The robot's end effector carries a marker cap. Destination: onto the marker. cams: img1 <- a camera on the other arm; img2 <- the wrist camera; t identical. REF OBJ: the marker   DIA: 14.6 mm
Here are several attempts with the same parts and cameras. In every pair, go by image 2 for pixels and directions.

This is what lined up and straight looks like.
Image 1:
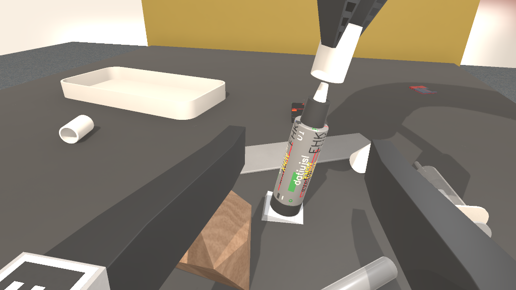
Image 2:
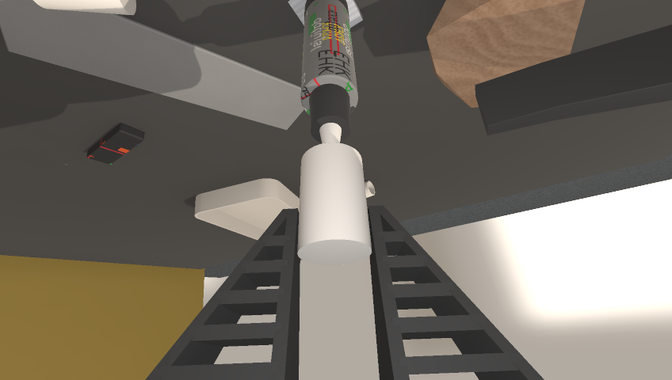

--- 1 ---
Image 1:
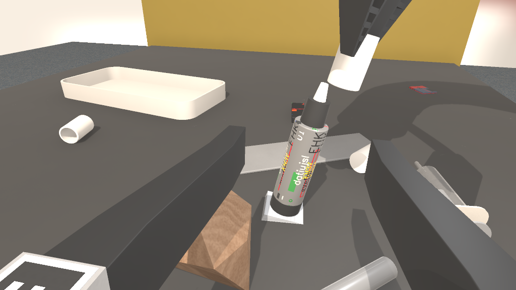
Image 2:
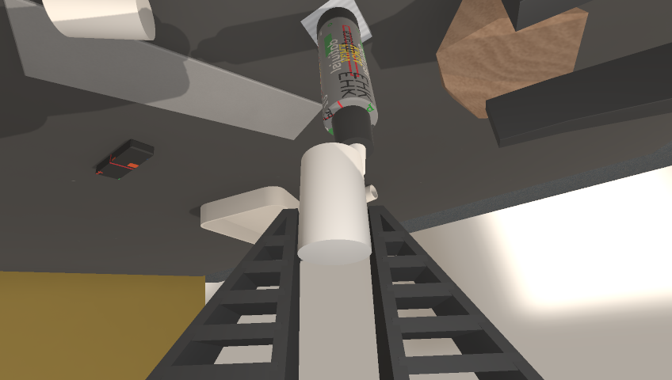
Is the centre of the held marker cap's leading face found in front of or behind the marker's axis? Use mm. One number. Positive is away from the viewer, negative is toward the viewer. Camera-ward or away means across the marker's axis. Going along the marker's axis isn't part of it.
-7.9
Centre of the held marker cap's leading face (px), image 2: (331, 162)
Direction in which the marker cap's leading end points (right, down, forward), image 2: [-0.03, -0.84, 0.54]

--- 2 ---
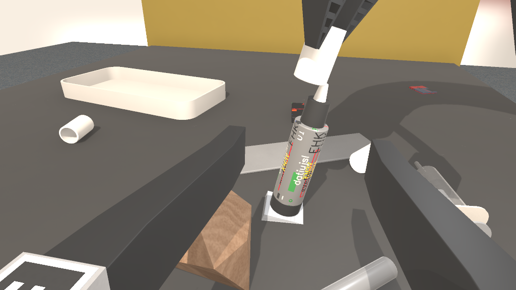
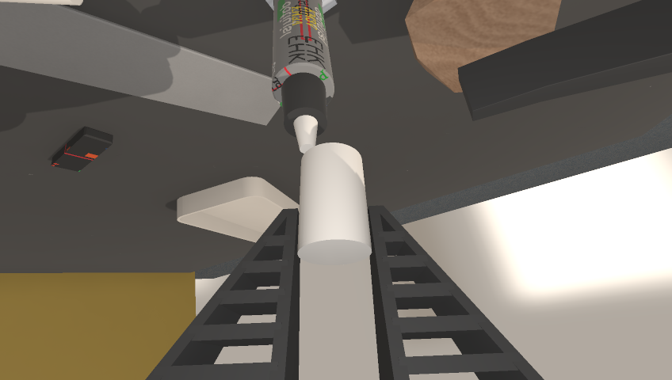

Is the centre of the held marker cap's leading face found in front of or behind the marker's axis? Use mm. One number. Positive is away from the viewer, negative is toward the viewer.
6.3
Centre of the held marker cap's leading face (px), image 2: (331, 162)
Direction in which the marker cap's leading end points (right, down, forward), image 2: [-0.03, -0.84, 0.54]

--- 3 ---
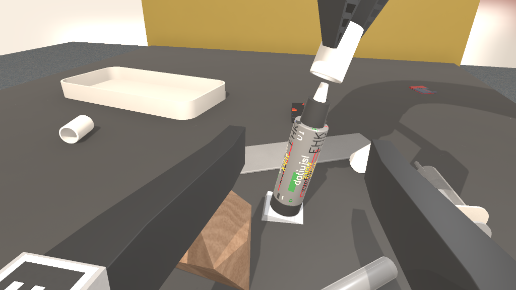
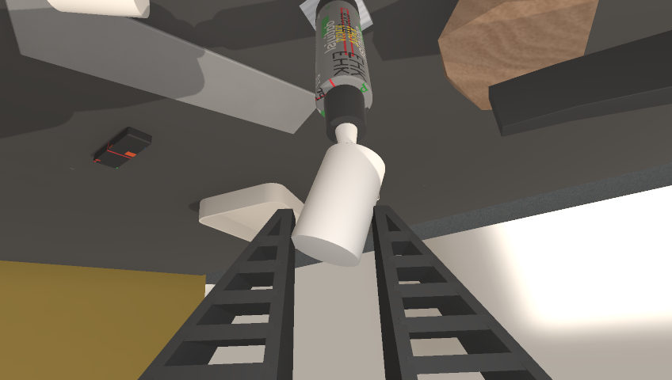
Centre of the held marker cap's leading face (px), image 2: (355, 163)
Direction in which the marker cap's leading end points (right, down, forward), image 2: [0.31, -0.82, 0.48]
